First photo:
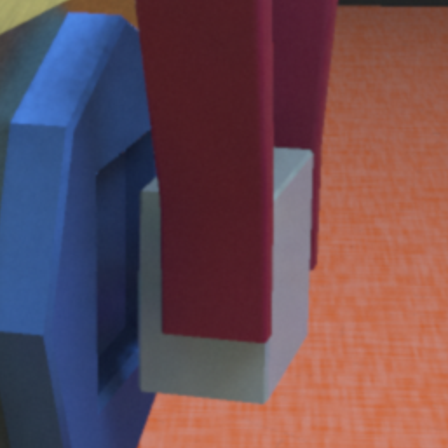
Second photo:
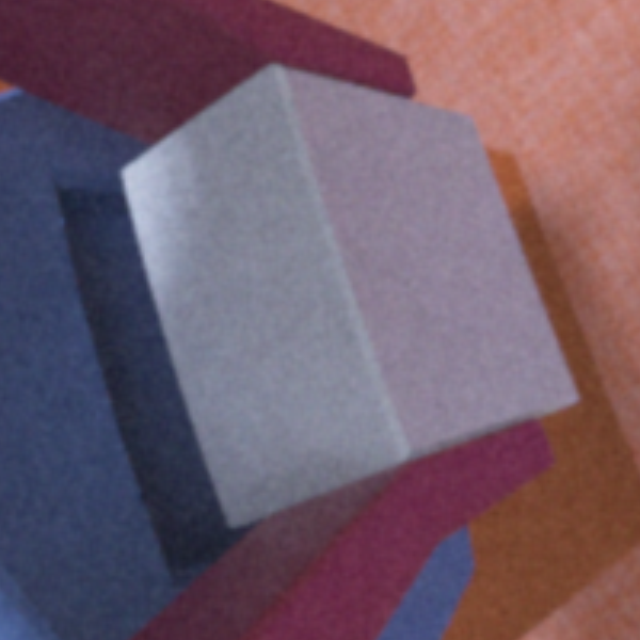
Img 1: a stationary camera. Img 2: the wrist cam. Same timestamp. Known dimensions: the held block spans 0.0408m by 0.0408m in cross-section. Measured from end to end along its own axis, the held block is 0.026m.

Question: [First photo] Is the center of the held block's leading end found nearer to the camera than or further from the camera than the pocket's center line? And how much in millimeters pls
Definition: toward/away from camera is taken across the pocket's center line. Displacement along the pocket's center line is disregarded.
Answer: nearer, 0.2 mm
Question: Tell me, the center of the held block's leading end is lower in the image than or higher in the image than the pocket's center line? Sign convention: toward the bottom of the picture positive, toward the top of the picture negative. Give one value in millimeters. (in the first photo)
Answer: -0.2
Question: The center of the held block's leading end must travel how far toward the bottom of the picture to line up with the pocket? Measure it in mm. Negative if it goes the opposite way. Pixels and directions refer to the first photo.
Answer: 0.2
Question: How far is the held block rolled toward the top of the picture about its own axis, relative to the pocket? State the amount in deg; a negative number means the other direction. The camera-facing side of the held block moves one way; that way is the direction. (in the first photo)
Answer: 0
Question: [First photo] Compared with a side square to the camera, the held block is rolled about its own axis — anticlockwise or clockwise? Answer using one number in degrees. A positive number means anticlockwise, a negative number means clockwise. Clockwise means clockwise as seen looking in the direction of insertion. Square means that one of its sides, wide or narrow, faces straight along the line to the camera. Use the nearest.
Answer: 18
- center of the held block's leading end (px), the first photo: [165, 262]
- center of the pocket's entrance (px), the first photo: [132, 260]
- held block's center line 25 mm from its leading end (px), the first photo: [286, 272]
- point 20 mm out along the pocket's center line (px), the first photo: [227, 268]
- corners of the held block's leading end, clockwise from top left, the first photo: [139, 192], [191, 145], [189, 323], [138, 386]
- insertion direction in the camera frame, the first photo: [-0.96, -0.08, 0.27]
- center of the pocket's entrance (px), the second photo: [245, 353]
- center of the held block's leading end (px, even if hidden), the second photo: [282, 335]
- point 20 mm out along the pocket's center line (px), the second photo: [358, 295]
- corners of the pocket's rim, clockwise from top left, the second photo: [64, 181], [302, 199], [403, 487], [180, 570]
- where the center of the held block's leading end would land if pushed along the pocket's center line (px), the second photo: [244, 355]
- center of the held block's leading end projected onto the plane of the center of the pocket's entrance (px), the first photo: [131, 259]
